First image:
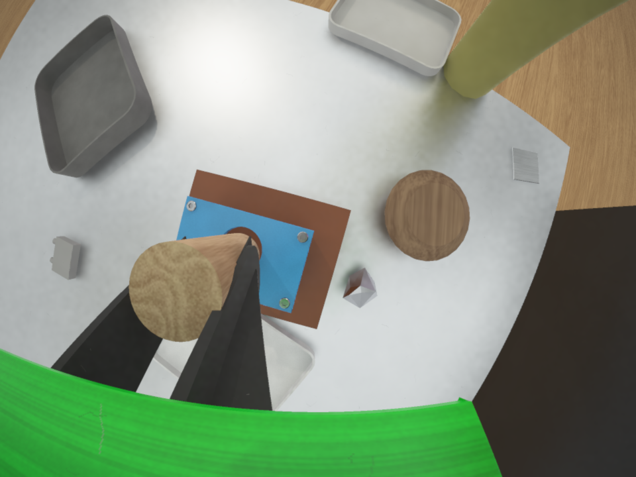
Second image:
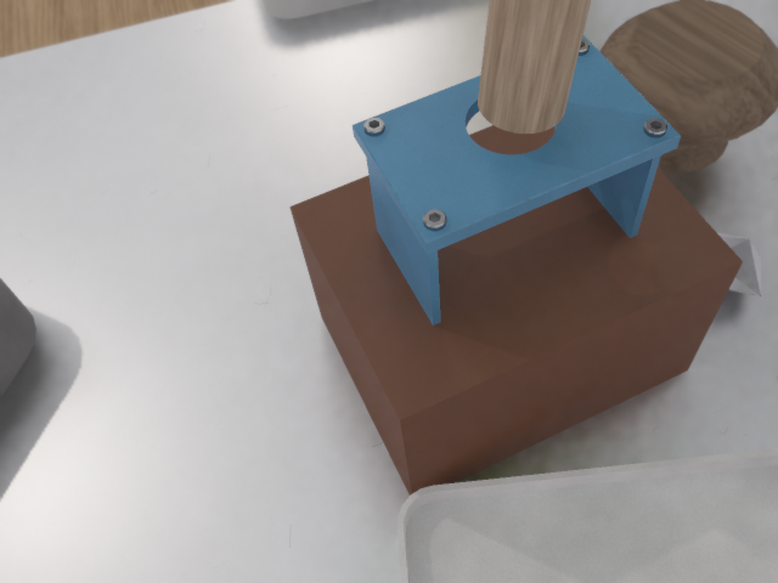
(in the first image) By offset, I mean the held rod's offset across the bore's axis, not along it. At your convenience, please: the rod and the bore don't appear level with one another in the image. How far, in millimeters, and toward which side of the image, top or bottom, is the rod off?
Toward the bottom, 3.1 mm
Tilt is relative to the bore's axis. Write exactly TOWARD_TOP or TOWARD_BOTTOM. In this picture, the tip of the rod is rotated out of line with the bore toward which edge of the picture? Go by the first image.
TOWARD_TOP
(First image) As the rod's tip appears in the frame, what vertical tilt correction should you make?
Tip tilted down
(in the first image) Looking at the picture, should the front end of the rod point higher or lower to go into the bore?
lower
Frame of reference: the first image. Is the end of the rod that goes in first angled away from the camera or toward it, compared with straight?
away
